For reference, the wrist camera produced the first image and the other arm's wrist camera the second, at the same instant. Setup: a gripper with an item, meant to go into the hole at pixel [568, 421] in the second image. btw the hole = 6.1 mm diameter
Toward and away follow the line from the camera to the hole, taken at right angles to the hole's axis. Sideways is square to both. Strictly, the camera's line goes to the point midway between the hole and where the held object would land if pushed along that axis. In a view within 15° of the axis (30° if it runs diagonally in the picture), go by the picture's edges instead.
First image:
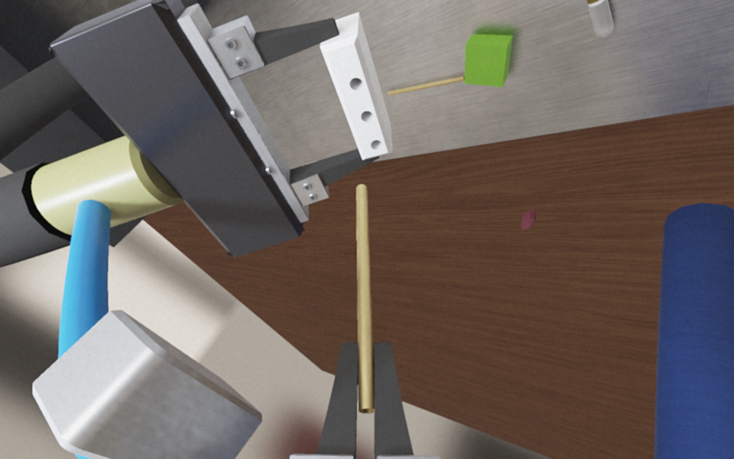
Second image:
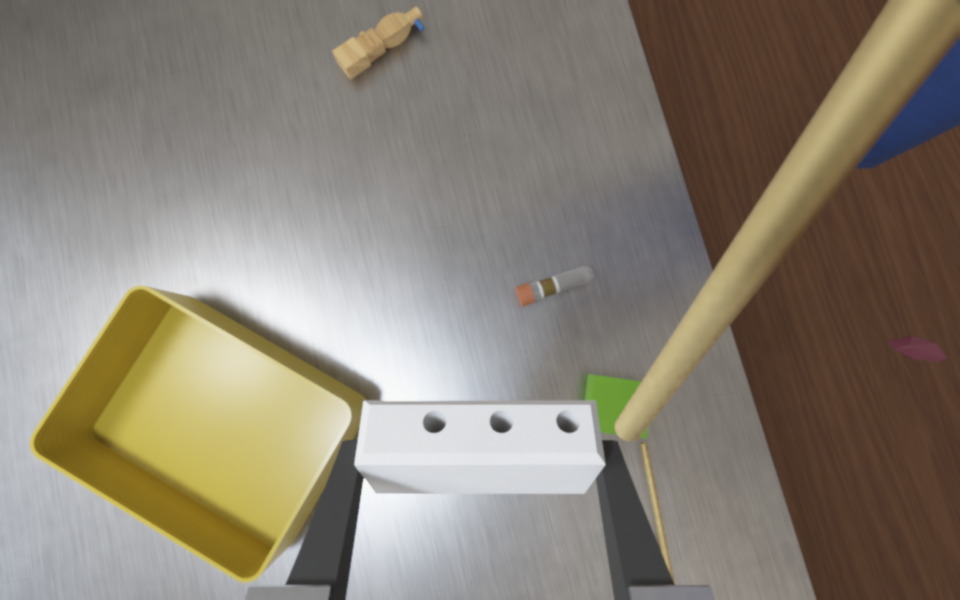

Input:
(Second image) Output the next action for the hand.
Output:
Swing the item's back end 2° toward the viewer, pivoting on its tip. Shift the item 12.0 mm to the left and 4.1 mm away from the viewer. Then push it straight in.

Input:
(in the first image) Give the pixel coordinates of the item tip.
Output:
(361, 188)

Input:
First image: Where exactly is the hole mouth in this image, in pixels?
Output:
(376, 145)

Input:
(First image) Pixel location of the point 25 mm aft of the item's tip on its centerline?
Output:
(362, 225)

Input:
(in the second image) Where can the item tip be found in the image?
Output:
(628, 428)

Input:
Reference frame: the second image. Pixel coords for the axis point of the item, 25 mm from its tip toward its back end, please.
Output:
(670, 370)

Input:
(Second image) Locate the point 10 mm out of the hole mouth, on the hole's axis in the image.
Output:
(574, 406)

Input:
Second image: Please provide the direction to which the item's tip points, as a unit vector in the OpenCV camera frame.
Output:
[-0.03, 0.59, 0.81]

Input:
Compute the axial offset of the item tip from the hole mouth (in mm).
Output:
22.3 mm

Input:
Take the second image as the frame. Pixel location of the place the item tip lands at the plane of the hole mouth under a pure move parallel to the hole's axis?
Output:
(604, 461)

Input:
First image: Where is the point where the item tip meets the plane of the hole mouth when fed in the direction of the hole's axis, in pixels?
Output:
(362, 161)
